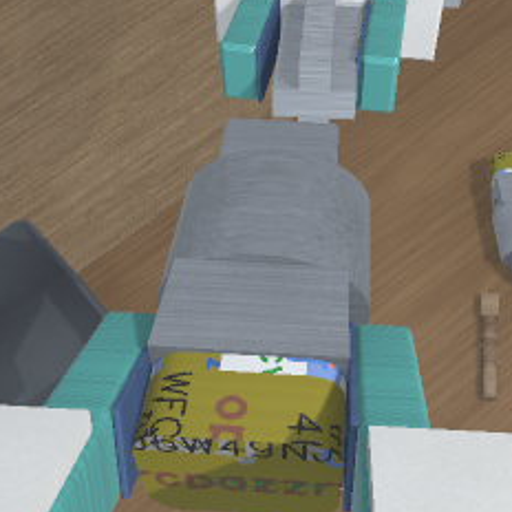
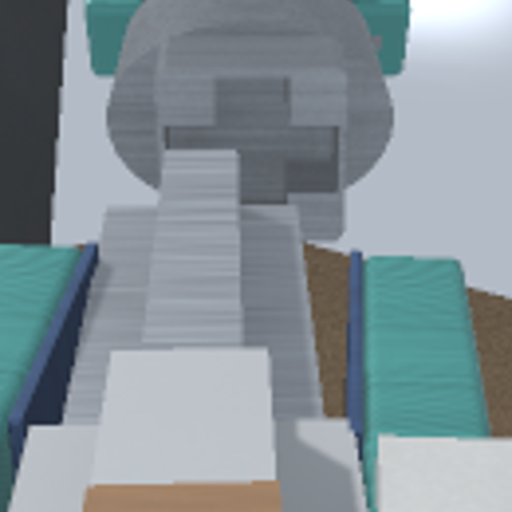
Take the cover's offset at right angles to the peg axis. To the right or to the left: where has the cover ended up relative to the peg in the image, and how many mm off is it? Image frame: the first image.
To the left, 6.3 mm

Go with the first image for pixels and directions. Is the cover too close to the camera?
No.
